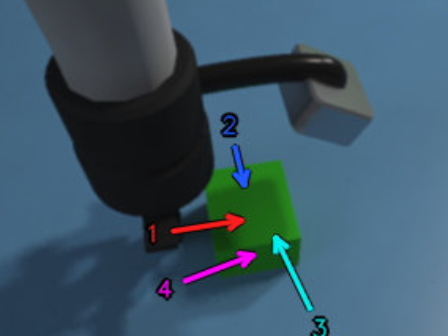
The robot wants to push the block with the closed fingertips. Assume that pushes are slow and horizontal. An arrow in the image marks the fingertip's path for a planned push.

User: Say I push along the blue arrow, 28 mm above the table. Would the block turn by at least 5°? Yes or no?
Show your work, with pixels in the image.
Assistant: The push goes from (235, 147) to (244, 185).
In the image, it goes mostly down.
The center of mass is at (250, 218). Projected to the push's height, it's at (250, 209).
The push's line passes through the center of mass.
Pushing down, through the center of mass, slides it with almost no turn.
Answer: No
